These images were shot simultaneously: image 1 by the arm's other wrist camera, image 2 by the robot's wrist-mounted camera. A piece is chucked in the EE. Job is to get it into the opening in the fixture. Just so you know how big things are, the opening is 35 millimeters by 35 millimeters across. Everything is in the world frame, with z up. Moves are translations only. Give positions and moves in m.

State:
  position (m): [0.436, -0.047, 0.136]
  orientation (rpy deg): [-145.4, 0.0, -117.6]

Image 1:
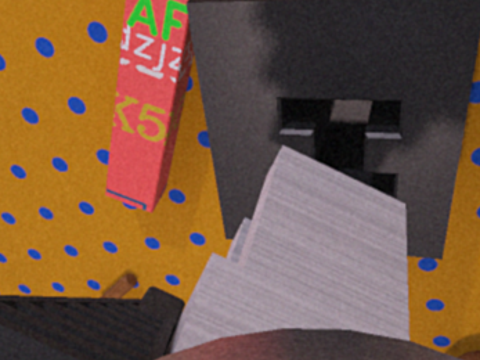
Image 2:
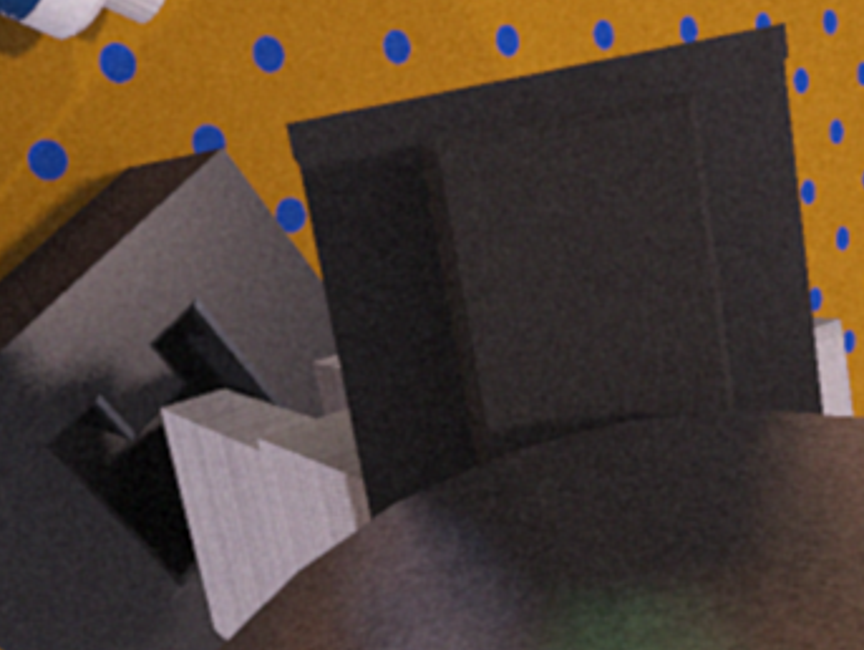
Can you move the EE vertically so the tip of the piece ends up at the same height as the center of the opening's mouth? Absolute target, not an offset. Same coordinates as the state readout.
[0.436, -0.047, 0.102]
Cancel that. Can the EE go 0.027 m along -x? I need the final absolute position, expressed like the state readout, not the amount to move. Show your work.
Now at [0.436, -0.047, 0.136]
Move by [-0.027, 0.000, 0.000]
x: 0.436 - 0.027 = 0.409
y: -0.047 + 0.000 = -0.047
z: 0.136 + 0.000 = 0.136
=> [0.409, -0.047, 0.136]
